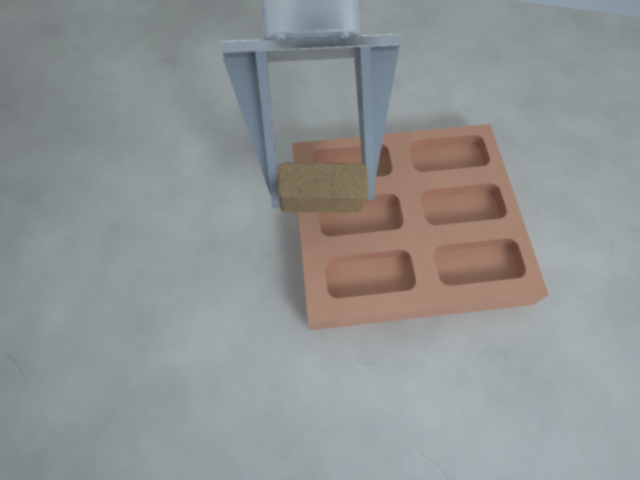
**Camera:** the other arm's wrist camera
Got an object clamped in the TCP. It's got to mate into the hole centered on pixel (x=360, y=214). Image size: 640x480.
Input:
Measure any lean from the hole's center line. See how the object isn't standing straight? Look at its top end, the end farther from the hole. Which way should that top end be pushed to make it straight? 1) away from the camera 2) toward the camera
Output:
1
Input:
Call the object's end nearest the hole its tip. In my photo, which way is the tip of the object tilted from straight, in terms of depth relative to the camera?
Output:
Away from the camera
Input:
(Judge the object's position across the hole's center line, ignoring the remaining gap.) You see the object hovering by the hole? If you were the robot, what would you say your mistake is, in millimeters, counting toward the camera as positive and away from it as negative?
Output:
+5 mm
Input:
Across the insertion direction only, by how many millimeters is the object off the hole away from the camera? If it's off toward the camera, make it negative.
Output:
-5 mm
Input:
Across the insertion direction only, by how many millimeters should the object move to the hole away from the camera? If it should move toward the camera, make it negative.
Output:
+5 mm
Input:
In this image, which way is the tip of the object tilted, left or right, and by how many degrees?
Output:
Left, 4 degrees
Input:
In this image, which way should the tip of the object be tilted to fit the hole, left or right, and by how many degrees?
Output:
Right, 4 degrees
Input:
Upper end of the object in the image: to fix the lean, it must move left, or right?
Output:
left
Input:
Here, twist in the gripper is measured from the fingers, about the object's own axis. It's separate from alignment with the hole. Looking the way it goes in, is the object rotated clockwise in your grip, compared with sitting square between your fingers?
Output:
Yes
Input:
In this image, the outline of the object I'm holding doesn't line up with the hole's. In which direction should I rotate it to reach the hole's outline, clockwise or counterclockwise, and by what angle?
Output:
Counterclockwise, 5°.
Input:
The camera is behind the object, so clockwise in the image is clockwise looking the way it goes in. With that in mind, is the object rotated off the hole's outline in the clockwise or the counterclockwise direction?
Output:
It's rotated off in the clockwise direction.
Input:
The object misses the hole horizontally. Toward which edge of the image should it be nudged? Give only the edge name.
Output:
right
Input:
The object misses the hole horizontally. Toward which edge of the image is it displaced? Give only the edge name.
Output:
left
